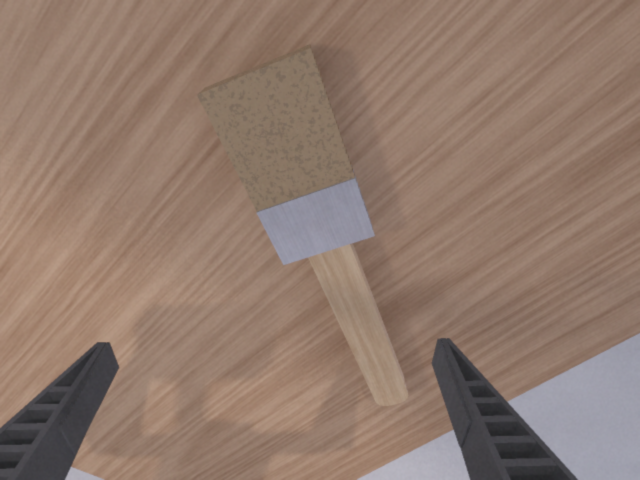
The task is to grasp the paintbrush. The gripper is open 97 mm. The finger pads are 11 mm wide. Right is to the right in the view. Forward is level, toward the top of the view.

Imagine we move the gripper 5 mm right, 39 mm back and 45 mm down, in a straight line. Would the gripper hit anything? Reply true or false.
false

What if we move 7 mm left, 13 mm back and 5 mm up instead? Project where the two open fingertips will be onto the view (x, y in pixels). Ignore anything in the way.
(96, 396) and (410, 392)

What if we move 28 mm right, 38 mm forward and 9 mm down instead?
(193, 230) and (545, 230)
